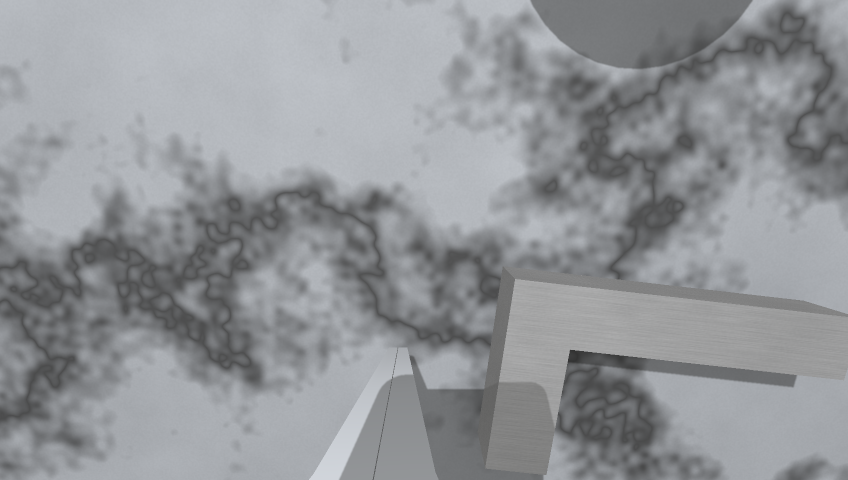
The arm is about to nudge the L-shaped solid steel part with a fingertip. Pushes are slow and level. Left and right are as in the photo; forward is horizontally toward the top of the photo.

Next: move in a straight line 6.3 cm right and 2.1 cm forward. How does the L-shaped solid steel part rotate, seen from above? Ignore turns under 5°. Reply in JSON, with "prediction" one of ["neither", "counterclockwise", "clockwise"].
{"prediction": "clockwise"}

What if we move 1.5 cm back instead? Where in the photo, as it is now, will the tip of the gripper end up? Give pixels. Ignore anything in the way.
(399, 398)
